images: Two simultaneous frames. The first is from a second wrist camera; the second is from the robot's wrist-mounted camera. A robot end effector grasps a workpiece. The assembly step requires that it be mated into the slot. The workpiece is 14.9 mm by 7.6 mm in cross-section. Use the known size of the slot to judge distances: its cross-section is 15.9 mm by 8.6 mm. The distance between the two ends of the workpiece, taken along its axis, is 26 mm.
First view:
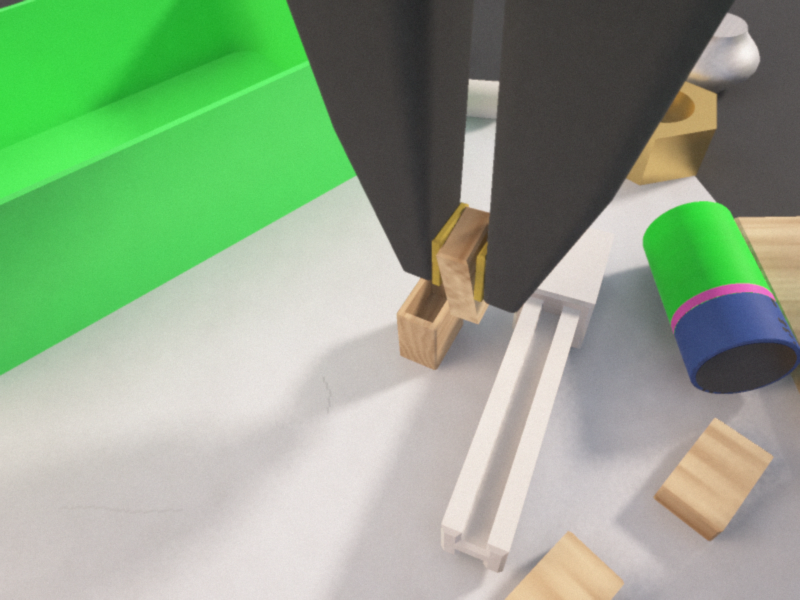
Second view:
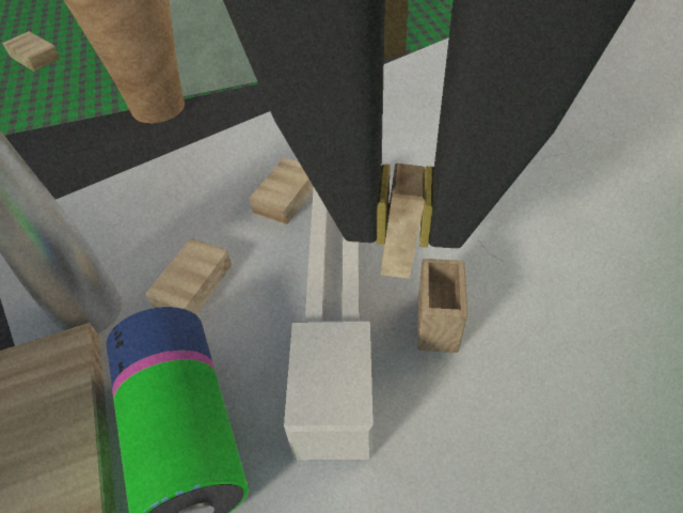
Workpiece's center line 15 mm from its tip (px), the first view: [471, 262]
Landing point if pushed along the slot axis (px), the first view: [475, 317]
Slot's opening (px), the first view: [431, 296]

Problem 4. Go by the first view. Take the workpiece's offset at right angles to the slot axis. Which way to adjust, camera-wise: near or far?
Far.
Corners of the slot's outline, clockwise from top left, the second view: [428, 262], [458, 264], [460, 309], [428, 307]
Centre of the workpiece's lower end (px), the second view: [396, 259]

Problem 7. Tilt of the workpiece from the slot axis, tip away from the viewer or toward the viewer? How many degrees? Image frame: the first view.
7° away

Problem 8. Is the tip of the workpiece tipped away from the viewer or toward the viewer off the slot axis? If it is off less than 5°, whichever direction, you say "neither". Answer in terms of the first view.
Away

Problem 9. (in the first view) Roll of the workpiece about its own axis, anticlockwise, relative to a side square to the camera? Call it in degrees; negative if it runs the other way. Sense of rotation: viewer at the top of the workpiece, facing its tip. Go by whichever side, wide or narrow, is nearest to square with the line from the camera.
-33
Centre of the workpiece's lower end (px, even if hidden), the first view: [477, 297]
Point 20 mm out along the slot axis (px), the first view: [430, 245]

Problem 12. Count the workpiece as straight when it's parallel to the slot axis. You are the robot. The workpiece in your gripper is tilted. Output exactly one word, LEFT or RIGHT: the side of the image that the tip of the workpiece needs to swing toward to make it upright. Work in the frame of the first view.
LEFT

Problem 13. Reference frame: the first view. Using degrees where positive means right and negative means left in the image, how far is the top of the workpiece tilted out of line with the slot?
-8°
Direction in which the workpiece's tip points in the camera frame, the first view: [0.20, 0.53, 0.82]
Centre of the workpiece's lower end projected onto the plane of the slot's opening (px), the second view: [394, 278]
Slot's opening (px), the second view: [444, 285]

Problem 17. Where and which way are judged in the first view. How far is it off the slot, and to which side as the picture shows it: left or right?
12.1 mm to the right

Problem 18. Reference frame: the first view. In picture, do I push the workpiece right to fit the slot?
No
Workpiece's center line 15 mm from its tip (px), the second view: [403, 215]
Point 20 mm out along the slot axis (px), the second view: [452, 237]

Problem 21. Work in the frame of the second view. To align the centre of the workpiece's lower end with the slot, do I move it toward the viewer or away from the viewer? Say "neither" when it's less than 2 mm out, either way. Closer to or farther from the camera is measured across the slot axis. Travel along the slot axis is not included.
neither
